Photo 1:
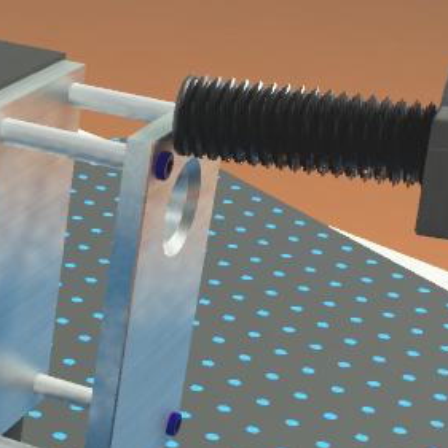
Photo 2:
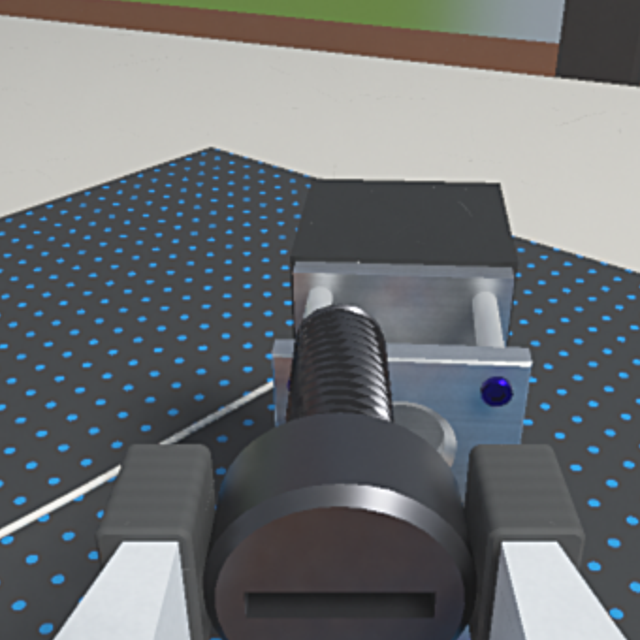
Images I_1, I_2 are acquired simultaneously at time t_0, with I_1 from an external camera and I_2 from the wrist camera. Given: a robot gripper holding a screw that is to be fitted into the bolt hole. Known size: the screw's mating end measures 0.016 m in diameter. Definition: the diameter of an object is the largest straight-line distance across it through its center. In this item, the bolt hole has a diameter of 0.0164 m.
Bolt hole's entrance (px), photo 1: x=182, y=207
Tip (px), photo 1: x=183, y=114
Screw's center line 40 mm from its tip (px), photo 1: x=400, y=142
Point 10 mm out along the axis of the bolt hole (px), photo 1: x=230, y=218
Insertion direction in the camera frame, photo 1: [-0.86, -0.27, 0.43]
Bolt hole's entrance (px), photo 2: x=400, y=447
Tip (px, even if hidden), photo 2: x=339, y=344
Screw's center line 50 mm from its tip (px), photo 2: x=339, y=533
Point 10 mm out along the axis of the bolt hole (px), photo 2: x=400, y=482
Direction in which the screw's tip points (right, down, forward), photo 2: [0.00, -0.52, 0.85]
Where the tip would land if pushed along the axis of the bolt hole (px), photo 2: x=340, y=342
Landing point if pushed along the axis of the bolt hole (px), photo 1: x=179, y=113
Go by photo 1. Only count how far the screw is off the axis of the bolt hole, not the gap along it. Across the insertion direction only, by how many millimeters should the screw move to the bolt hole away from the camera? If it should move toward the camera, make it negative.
+17.4 mm
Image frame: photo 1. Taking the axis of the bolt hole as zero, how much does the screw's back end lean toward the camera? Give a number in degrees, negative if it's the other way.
-3
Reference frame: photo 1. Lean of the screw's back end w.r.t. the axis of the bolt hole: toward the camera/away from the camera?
Away
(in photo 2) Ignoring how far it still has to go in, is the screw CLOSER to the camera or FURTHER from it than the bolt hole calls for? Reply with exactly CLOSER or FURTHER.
CLOSER
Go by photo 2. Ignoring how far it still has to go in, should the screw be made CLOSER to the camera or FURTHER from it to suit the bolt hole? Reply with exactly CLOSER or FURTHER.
FURTHER
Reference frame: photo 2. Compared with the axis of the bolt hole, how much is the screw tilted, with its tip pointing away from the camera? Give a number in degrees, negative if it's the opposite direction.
3
